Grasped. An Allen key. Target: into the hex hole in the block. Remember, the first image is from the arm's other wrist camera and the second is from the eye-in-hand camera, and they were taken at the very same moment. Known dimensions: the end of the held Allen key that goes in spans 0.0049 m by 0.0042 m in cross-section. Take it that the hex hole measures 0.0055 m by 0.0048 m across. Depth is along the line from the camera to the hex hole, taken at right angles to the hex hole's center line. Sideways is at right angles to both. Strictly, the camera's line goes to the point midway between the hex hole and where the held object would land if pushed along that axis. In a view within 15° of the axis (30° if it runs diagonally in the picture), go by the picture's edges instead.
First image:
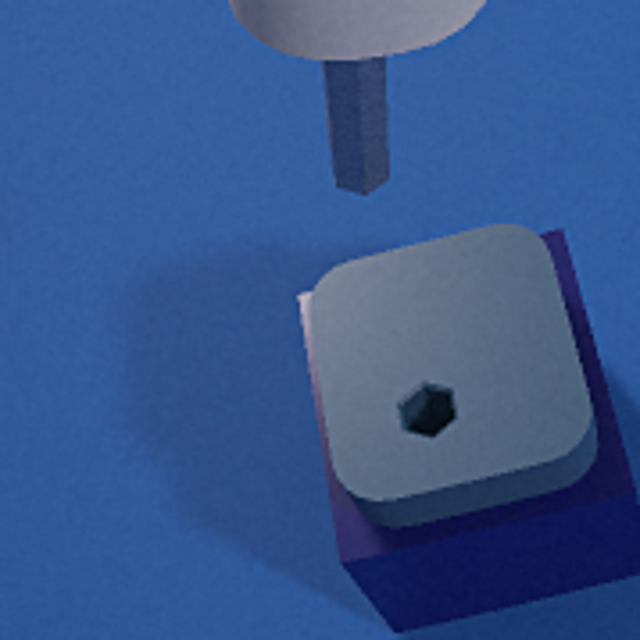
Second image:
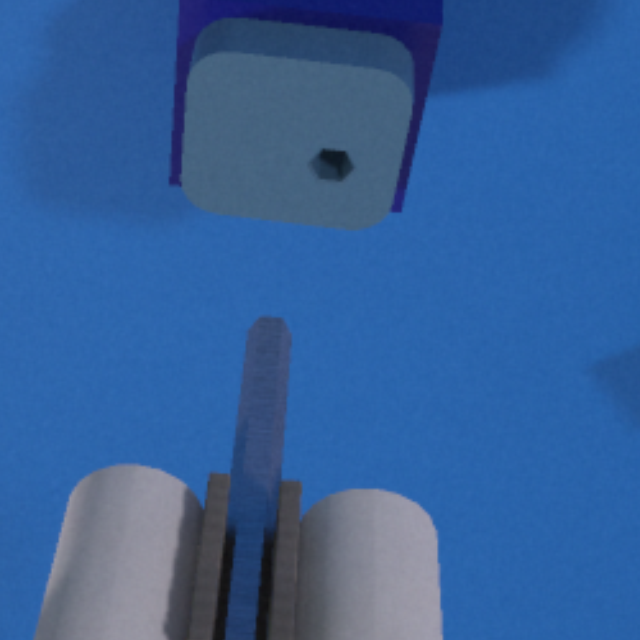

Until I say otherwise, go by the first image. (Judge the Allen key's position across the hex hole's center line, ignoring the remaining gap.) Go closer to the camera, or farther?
Closer.
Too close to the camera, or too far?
Too far.
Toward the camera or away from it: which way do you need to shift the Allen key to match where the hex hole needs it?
Toward
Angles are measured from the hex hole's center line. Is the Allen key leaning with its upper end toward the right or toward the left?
Its upper end is leaning toward the right.
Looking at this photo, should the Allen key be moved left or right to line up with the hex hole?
It should be moved left.
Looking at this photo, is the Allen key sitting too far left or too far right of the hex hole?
It's sitting too far right.
